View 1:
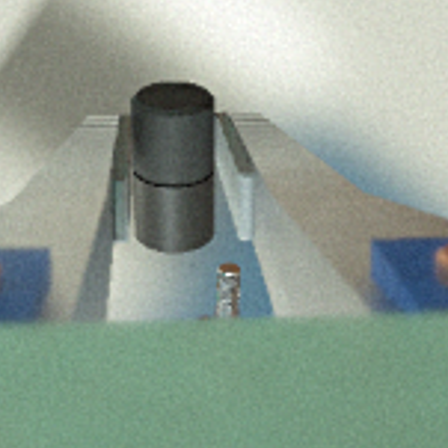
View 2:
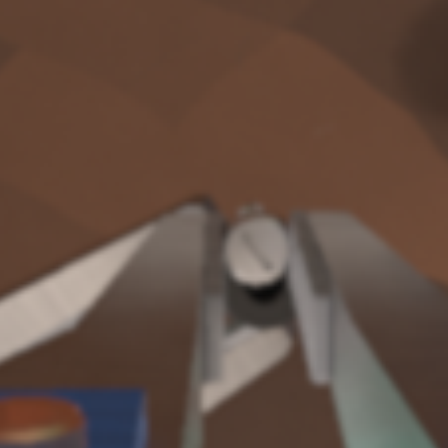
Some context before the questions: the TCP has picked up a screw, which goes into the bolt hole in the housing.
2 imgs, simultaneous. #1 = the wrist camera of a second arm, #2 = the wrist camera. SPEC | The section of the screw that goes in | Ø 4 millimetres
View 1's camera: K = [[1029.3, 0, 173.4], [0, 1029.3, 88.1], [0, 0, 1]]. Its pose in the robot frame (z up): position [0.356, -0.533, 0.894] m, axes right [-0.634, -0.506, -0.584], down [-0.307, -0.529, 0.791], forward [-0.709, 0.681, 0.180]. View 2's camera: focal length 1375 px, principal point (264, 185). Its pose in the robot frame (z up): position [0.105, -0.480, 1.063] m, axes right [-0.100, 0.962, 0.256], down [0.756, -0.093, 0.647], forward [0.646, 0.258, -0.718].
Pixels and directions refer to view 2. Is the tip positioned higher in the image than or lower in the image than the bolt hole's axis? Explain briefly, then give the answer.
Tip at (253, 219), bolt hole at (264, 283)
Gap along the axis ≈ 9.2 mm
Pushed straight in, it lands at (251, 209)
Its miss has a component of 73.8 px up in the image
Scale that way ≈ 7.54 px/mm
Offset = 73.8 / 7.54 = 9.8 mm
=> Higher

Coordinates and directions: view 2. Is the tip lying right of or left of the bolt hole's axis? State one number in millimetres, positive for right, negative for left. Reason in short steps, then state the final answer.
Tip at (253, 219), bolt hole at (264, 283)
Gap along the axis ≈ 9.2 mm
Pushed straight in, it lands at (251, 209)
Its miss has a component of 13.2 px left
Scale that way ≈ 7.62 px/mm
Offset = 13.2 / 7.62 = 1.7 mm
=> -1.7

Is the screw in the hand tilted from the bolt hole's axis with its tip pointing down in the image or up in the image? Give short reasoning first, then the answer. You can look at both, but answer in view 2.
Tip at (253, 219)
10 mm back along its center line: (255, 235)
If it were straight, that would be at (255, 230)
The difference has a component of 4.1 px down in the image
At about 8.47 px/mm, that's 4.1 / 8.47 = 0.5 mm
Its rear end leans asin(0.5 / 10) = 3° that way, so its tip points up in the image
=> Up
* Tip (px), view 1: (229, 268)
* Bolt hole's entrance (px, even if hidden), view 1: (174, 233)
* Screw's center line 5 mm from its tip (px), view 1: (228, 294)
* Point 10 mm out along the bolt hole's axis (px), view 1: (175, 287)
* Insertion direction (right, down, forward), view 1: [-0.01, -0.92, -0.38]
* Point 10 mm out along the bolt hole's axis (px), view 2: (267, 298)
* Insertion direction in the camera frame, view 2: [-0.03, -0.11, 0.99]
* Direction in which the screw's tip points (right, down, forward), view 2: [-0.03, -0.16, 0.99]
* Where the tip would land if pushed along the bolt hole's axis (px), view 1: (230, 220)
